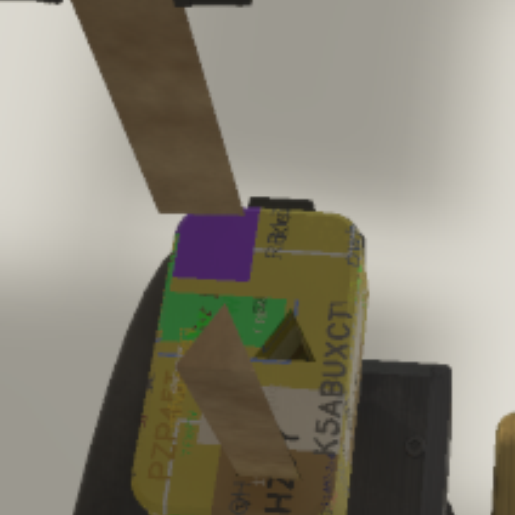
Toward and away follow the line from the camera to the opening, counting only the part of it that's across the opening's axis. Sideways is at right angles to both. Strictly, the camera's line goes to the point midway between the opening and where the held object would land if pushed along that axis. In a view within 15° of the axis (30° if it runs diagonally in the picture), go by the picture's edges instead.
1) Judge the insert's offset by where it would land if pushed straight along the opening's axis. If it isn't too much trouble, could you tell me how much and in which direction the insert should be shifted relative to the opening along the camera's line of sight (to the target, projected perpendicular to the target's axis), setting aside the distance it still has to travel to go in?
5.5 mm away from the camera
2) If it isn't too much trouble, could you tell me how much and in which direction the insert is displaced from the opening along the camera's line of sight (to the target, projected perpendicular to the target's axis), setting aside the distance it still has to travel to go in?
5.5 mm toward the camera
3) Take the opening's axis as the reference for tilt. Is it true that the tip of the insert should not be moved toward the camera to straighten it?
Yes
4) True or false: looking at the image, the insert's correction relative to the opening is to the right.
True
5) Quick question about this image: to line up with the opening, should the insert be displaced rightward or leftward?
It should be displaced rightward.
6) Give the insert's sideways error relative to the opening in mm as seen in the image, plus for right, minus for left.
-3.3 mm
